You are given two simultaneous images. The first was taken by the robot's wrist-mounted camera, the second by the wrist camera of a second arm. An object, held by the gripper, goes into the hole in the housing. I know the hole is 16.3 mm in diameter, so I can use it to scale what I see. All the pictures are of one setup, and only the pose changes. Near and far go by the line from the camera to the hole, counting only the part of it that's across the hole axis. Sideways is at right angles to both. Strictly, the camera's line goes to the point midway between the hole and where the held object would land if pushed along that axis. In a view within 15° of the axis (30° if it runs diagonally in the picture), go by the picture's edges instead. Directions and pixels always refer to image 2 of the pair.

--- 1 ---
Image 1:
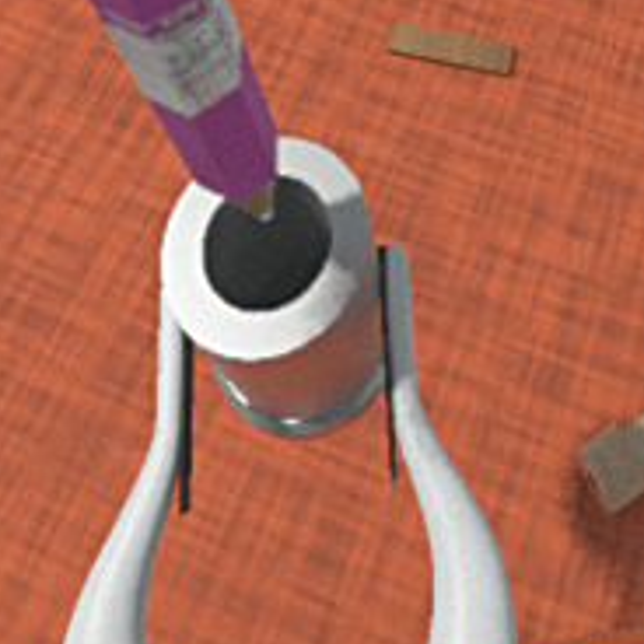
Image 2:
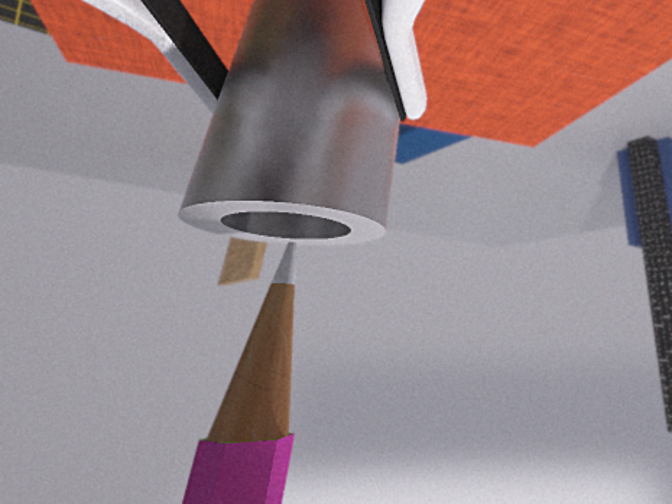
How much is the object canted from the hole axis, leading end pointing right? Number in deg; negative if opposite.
0.1
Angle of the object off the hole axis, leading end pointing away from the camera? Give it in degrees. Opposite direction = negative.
0.2
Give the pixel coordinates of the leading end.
(292, 242)
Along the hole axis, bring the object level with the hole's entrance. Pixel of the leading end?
(294, 230)

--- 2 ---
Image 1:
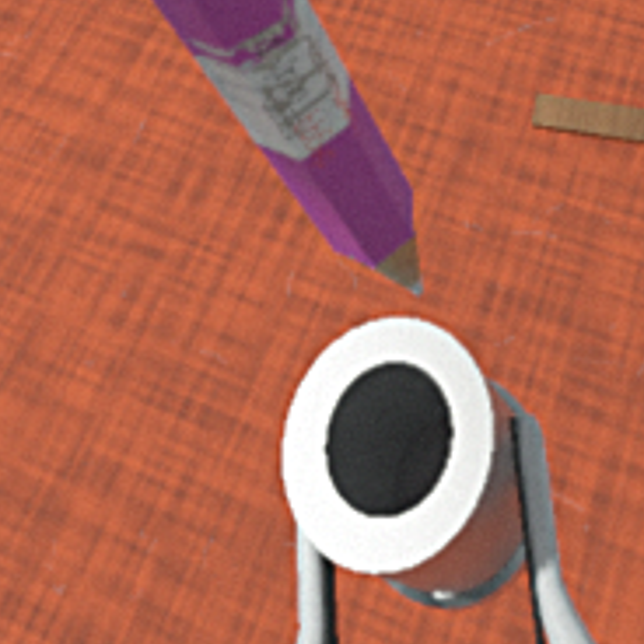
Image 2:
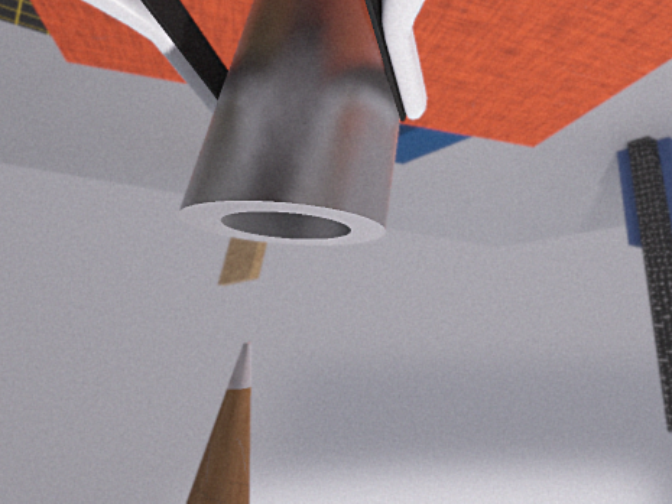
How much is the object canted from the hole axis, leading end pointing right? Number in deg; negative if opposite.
-3.5
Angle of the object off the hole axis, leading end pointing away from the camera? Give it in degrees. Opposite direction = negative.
-4.5
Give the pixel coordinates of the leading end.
(247, 342)
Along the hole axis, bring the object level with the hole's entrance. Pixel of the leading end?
(271, 244)

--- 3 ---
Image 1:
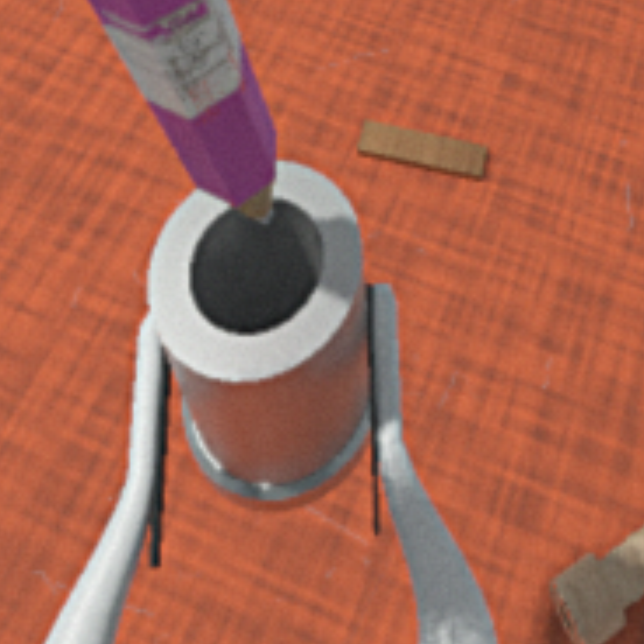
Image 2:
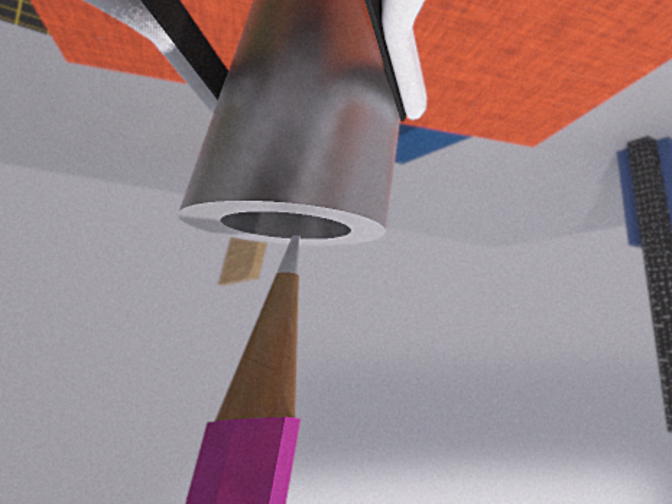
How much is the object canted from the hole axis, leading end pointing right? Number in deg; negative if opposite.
0.0
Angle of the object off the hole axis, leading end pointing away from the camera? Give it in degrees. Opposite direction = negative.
7.6
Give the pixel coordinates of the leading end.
(295, 236)
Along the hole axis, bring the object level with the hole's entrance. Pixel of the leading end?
(296, 234)
